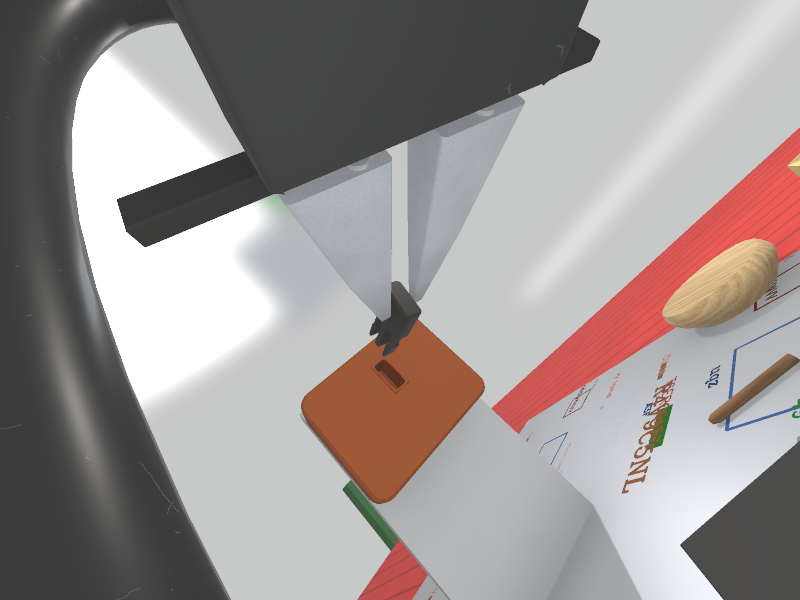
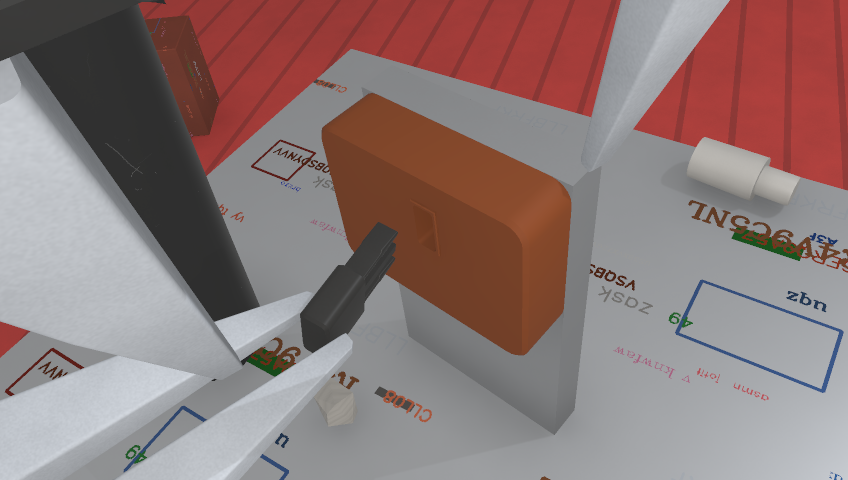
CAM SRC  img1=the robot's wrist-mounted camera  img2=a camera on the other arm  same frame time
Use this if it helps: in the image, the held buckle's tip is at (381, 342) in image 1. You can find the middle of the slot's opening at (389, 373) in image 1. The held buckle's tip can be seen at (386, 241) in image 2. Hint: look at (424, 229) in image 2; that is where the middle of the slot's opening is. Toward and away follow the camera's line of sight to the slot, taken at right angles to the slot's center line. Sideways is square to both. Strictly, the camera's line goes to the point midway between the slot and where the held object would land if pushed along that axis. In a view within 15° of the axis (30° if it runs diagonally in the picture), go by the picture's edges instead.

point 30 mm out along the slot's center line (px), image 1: (395, 355)
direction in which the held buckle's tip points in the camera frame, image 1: [-0.30, 0.62, 0.73]
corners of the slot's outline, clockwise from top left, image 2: (412, 204), (431, 214), (436, 253), (418, 242)
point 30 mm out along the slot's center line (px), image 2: (369, 278)
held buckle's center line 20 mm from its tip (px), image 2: (355, 283)
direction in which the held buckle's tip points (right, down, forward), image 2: [0.49, -0.69, 0.53]
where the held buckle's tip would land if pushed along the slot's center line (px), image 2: (426, 206)
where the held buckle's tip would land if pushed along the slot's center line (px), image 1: (378, 356)

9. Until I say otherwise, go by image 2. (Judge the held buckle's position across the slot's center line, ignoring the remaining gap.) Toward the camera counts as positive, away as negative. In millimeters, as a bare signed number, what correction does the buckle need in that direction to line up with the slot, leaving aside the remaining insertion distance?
-12.9

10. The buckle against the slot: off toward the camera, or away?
toward the camera

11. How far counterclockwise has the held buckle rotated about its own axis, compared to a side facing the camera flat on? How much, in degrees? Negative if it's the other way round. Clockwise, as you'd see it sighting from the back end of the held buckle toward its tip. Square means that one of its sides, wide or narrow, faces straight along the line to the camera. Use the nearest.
18

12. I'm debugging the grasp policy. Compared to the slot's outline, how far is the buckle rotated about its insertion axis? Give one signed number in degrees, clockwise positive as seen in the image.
13°

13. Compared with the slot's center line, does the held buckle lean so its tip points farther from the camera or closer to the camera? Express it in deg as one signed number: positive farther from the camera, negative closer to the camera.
6

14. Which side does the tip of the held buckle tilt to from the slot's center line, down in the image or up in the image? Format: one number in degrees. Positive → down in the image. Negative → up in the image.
-10

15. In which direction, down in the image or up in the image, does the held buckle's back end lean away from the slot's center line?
down

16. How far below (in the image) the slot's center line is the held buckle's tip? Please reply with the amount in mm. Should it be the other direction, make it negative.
-5.8
